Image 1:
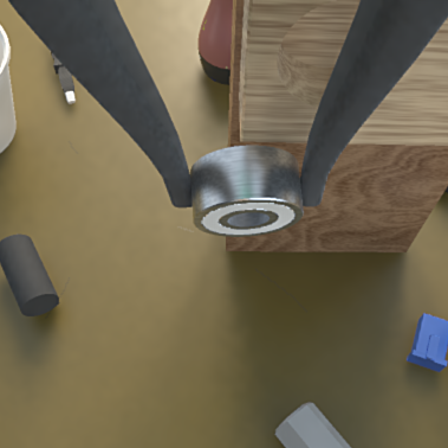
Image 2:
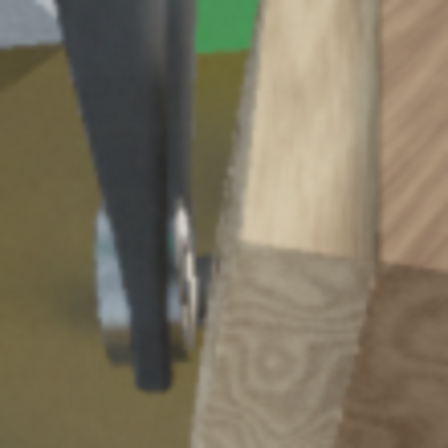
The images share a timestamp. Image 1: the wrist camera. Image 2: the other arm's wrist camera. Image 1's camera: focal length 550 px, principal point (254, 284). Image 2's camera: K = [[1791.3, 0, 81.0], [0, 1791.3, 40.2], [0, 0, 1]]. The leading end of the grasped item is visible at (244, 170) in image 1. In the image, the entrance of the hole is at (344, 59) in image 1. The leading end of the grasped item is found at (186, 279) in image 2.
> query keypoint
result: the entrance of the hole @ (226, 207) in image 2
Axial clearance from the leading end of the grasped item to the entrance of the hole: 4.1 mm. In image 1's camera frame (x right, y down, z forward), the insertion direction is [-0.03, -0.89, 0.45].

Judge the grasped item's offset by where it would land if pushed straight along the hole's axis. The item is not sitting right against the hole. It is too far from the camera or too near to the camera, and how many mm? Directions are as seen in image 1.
Too far from the camera, by 29.5 mm.
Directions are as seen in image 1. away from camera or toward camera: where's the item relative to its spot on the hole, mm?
away from camera, 29.5 mm
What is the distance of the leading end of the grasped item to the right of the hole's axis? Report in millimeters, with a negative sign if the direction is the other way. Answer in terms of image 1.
-25.9
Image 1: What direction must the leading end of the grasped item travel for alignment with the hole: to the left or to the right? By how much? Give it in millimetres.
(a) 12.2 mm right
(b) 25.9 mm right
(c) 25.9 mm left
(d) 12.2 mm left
b
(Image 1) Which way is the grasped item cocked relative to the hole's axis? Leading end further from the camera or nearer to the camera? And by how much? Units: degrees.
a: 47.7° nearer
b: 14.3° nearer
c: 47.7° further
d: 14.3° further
b
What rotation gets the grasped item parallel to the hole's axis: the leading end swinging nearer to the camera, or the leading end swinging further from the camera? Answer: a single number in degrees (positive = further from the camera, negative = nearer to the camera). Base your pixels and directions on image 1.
+14.3
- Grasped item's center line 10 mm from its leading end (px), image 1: (247, 206)
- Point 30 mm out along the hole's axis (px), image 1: (360, 169)
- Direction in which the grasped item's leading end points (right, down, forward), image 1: [-0.08, -0.97, 0.22]
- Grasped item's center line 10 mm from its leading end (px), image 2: (129, 283)
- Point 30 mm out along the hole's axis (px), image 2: (35, 177)
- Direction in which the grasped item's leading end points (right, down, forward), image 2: [0.99, -0.08, -0.14]
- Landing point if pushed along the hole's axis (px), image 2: (209, 283)
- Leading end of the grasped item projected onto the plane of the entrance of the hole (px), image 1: (244, 158)
